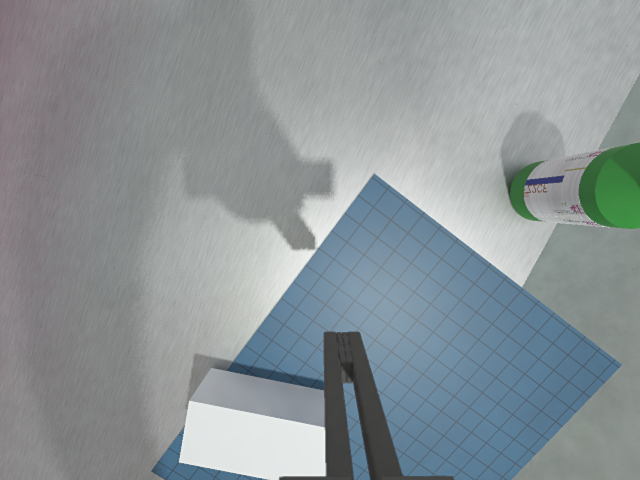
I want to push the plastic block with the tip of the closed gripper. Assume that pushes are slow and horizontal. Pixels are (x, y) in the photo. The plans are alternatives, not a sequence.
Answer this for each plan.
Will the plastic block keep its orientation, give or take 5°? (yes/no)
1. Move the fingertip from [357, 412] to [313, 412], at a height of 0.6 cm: yes
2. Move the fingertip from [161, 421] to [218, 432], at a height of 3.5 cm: yes
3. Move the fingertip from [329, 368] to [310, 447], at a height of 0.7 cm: no
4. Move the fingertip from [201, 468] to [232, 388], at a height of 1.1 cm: no
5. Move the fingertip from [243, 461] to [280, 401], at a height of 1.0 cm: no
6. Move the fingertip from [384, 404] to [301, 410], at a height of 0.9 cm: yes
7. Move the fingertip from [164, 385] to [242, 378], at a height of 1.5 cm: no
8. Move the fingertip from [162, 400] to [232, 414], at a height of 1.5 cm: yes
